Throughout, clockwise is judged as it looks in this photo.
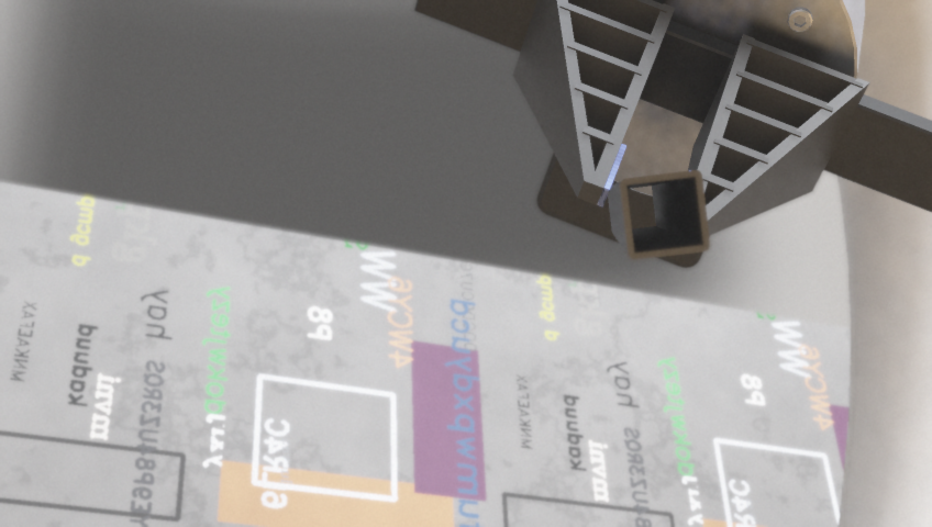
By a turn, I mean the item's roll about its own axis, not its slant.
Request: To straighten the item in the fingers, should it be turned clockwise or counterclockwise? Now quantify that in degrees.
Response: Clockwise, 29°
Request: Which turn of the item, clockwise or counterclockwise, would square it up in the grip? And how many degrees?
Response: Clockwise, 29°
